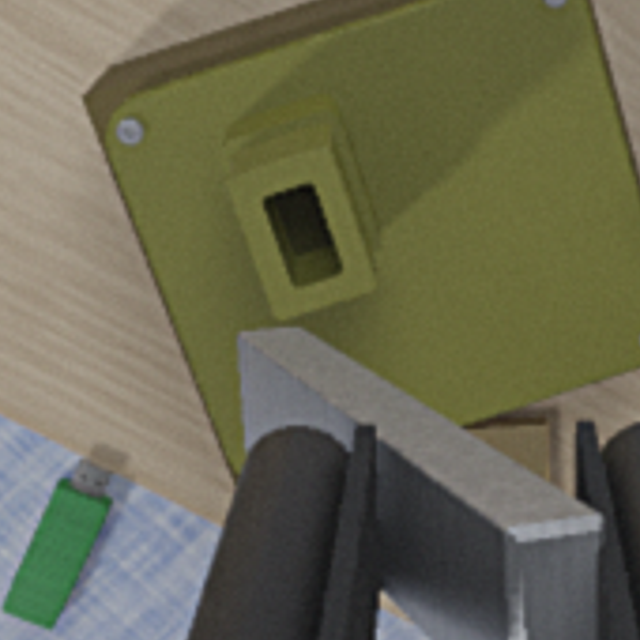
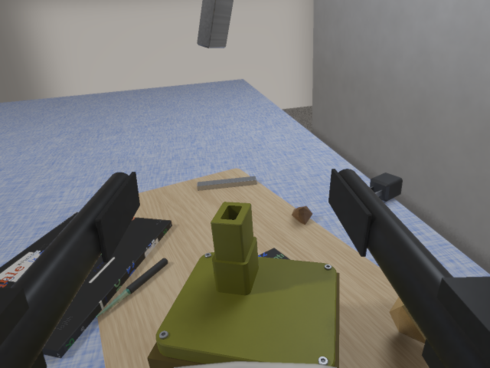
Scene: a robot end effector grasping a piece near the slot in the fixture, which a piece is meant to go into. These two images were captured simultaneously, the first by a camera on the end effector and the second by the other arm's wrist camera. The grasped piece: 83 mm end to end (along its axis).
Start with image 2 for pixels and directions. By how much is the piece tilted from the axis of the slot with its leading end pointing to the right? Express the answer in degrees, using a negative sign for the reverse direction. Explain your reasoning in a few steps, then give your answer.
Leading end at [211, 46]
10 mm back along its center line: [214, 24]
If it were straight, that would be at [209, 23]
The difference has a component of 5.6 px to the right
At about 2.15 px/mm, that's 5.6 / 2.15 = 2.6 mm
Its tail end leans asin(2.6 / 10) = 15° that way, so its leading end points to the left
Final answer: -15
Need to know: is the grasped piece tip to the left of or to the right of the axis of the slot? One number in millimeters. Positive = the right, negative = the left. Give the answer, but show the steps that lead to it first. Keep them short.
Leading end at [211, 46], slot at [231, 212]
Gap along the axis ≈ 89.2 mm
Pushed straight in, it lands at [228, 209]
Its miss has a component of 3.1 px to the left
Scale that way ≈ 1.72 px/mm
Offset = 3.1 / 1.72 = 1.8 mm
Final answer: -1.8
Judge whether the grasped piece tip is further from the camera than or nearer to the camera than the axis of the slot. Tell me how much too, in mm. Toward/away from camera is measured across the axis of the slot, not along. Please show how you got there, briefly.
Image 2: leading end at [211, 46], slot at [231, 212]
Image 1: leading end at [272, 391], slot at [303, 236]
Let g be the gap along the axis, d the offset away from image 2's camera, and s the offset to the right in image 2
s ≈ -1.8 mm
In image 2 it looks 79.3 mm out along the axis: 0.87 g + 0.49 d = 79.3
In image 1 it looks 17.3 mm out along the axis: 0.21 g - 0.76 d - 0.61 s = 17.3
Solving: g = 89.3 mm, d = 3.3 mm
Final answer: 3.3 mm further
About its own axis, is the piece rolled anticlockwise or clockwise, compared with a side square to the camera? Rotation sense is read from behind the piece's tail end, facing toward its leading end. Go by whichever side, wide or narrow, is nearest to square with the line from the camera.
clockwise
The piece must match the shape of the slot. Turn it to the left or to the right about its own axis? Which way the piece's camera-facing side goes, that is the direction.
right
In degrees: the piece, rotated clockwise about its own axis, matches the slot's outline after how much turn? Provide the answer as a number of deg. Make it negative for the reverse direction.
-16
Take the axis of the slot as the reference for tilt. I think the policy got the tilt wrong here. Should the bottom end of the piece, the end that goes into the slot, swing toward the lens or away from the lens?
toward
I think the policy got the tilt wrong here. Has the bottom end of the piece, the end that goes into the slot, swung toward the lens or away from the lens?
away
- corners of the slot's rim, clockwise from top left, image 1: [259, 197], [313, 180], [346, 273], [293, 290]
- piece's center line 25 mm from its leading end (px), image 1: [332, 439]
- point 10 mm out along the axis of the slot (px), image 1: [303, 249]
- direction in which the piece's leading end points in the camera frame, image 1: [-0.38, -0.25, 0.89]
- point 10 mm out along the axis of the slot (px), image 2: [230, 196]
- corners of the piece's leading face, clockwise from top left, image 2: [198, 45], [214, 45], [224, 48], [208, 48]
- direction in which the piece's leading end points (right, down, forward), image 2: [-0.20, 0.86, 0.47]
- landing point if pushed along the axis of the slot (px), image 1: [281, 226]
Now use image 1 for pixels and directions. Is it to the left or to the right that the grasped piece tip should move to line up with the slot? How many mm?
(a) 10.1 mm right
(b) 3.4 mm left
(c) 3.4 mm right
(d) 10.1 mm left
c
